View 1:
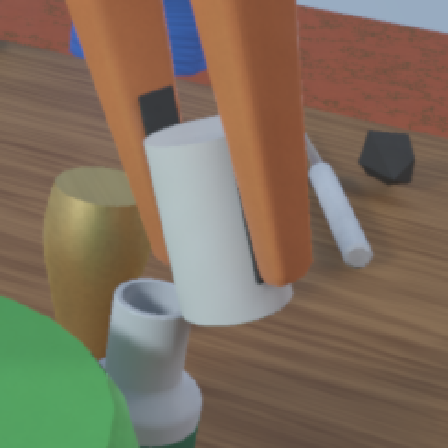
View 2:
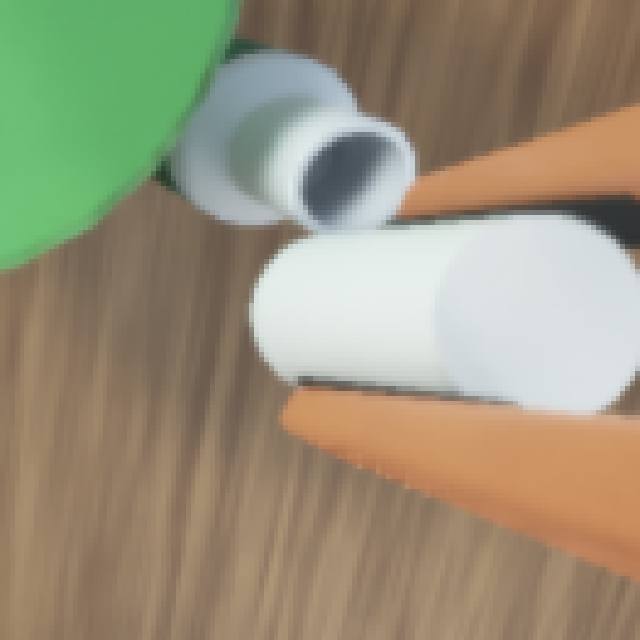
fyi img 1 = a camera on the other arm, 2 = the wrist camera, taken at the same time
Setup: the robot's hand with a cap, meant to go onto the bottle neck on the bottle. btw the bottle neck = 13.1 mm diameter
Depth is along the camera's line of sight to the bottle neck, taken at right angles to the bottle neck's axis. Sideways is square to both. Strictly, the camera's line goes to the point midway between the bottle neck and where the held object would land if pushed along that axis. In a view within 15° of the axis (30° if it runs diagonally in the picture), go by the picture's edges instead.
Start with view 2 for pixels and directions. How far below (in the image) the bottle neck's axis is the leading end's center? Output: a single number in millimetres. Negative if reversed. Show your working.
Leading end at [333, 315], bottle neck at [353, 180]
Gap along the axis ≈ 4.1 mm
Pushed straight on, it lands at [312, 301]
Its miss has a component of 126.8 px toward the bottom of the picture
Scale that way ≈ 9.81 px/mm
Offset = 126.8 / 9.81 = 12.9 mm
Final answer: 12.9
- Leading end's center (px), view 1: [236, 303]
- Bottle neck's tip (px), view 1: [154, 297]
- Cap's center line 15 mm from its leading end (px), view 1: [218, 213]
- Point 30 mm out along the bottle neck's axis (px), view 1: [179, 125]
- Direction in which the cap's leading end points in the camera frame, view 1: [0.21, 0.96, 0.20]
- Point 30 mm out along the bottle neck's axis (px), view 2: [564, 275]
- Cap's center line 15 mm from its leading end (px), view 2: [429, 317]
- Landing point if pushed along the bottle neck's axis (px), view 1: [232, 325]
